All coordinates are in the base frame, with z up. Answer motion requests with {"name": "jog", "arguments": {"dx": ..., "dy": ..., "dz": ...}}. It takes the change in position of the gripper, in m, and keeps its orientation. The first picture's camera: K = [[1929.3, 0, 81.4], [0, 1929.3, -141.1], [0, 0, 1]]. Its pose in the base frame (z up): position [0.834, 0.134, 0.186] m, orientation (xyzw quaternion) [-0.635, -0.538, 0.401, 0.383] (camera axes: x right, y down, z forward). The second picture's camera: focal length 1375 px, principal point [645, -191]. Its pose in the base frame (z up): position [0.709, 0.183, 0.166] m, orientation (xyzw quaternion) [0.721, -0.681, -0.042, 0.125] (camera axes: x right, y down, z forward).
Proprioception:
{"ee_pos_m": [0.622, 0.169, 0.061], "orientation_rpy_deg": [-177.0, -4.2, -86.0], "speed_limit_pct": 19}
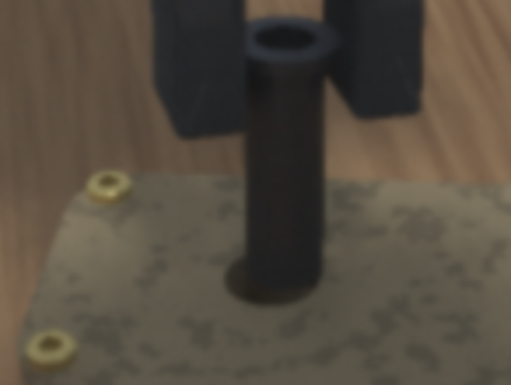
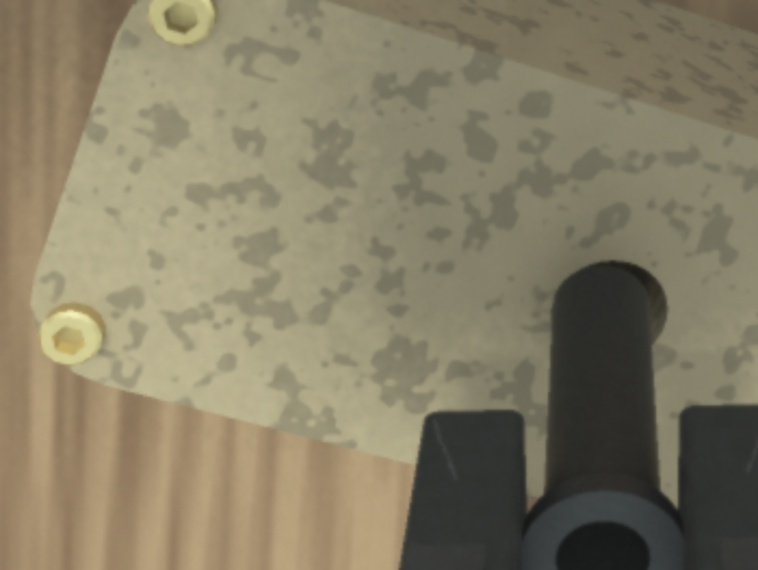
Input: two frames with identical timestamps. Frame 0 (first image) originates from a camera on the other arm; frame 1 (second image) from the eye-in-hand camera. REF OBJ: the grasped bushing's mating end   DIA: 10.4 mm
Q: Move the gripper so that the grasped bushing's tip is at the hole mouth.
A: {"name": "jog", "arguments": {"dx": -0.003, "dy": -0.001, "dz": -0.003}}
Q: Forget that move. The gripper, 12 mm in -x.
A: {"name": "jog", "arguments": {"dx": -0.012, "dy": 0.000, "dz": 0.000}}
